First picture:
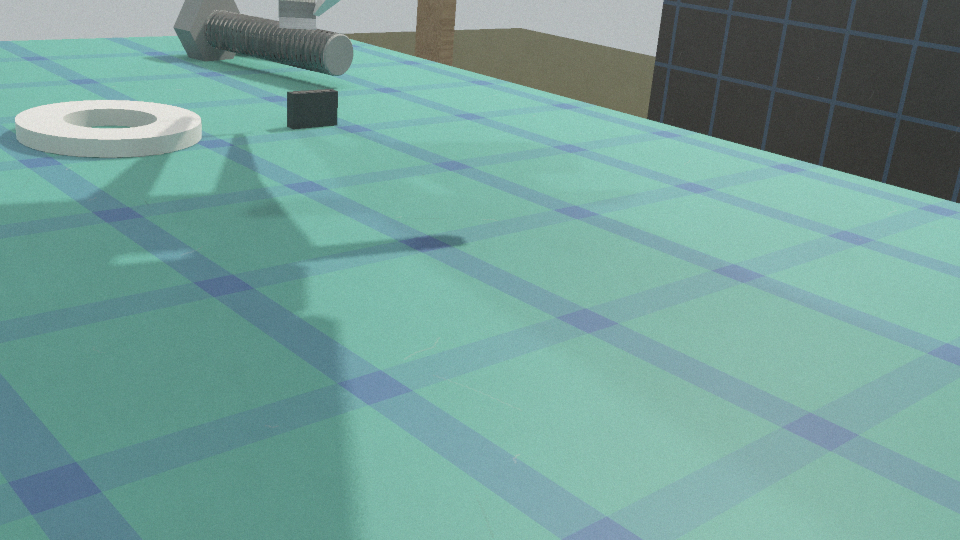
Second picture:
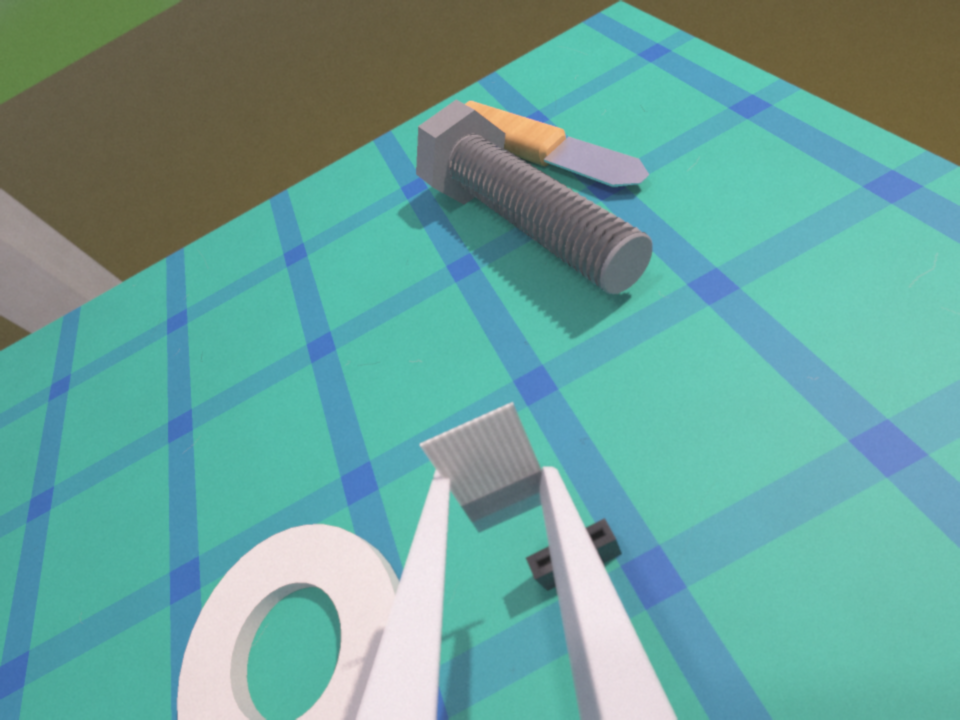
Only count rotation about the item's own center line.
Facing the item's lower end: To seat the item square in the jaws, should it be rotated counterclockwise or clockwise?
Counterclockwise
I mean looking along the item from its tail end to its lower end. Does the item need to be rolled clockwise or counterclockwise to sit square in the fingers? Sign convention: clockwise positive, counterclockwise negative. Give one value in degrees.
+16
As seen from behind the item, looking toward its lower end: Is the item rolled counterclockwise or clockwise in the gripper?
Counterclockwise
